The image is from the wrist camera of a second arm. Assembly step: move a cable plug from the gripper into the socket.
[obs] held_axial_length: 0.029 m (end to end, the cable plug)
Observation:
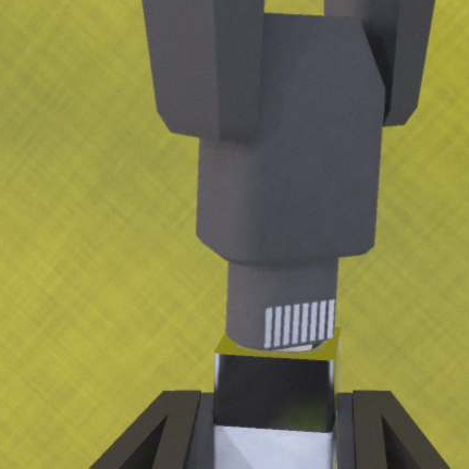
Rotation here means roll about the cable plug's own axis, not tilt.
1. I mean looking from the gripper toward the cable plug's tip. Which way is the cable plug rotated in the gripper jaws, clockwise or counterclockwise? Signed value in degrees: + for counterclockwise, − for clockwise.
-15

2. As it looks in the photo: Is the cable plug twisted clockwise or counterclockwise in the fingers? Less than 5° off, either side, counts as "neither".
Clockwise

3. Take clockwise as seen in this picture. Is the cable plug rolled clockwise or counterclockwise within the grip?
Clockwise
